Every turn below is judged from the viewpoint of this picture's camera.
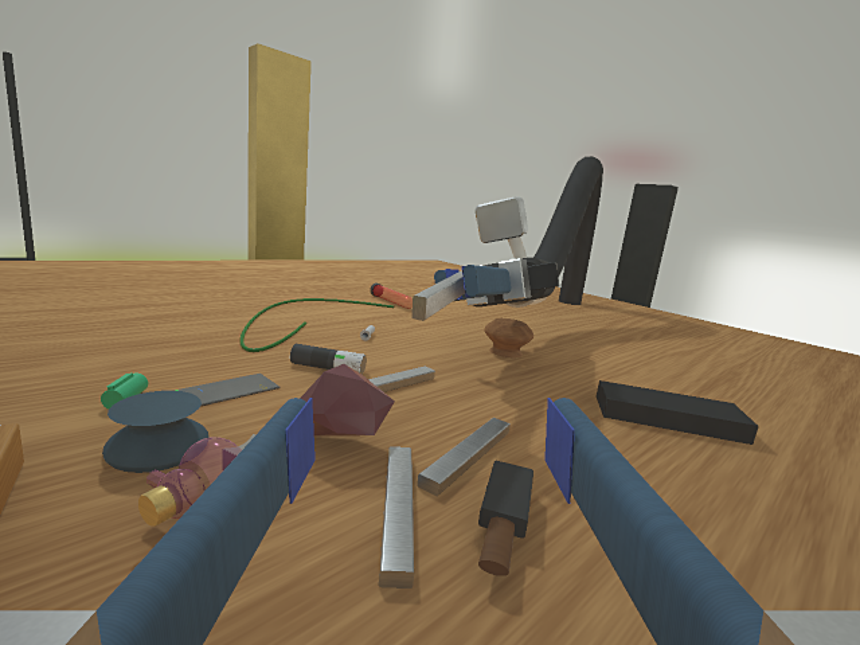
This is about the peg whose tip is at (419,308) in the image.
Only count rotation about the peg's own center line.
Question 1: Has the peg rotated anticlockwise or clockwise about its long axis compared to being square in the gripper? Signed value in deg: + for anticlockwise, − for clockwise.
-18

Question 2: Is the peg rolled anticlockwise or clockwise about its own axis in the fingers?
Clockwise
